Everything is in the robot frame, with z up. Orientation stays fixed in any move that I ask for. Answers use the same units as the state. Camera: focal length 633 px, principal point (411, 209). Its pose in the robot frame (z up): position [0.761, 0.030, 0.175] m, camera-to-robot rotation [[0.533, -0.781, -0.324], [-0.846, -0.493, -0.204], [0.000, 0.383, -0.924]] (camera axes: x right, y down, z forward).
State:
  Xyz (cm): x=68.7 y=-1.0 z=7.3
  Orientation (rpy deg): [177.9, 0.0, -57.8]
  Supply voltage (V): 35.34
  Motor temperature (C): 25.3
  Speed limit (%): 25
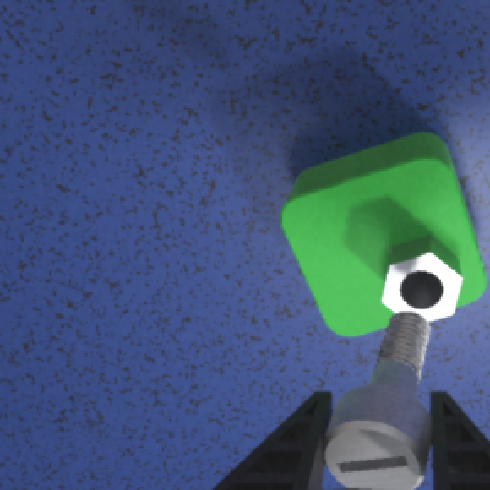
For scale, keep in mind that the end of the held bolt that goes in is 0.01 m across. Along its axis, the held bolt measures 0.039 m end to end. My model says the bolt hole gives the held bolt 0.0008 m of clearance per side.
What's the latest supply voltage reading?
35.34 V
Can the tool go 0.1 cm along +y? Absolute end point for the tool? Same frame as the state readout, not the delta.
x=68.7 y=-0.9 z=7.3
